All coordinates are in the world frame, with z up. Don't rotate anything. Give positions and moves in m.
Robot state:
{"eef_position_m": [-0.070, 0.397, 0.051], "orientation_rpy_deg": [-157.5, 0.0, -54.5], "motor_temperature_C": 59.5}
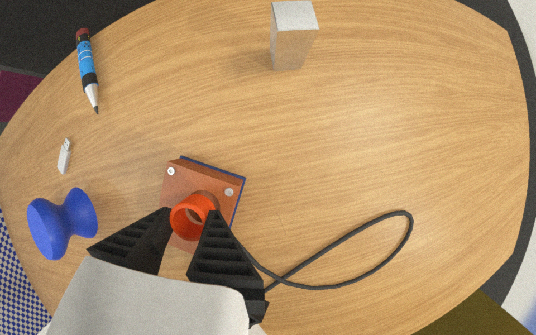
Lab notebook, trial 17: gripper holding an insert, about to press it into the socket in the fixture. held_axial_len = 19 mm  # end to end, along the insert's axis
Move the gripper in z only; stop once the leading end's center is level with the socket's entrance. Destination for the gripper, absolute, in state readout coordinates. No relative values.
[-0.070, 0.397, 0.040]
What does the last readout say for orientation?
[-157.5, 0.0, -54.5]
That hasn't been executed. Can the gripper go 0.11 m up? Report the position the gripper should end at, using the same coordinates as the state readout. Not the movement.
[-0.070, 0.397, 0.161]
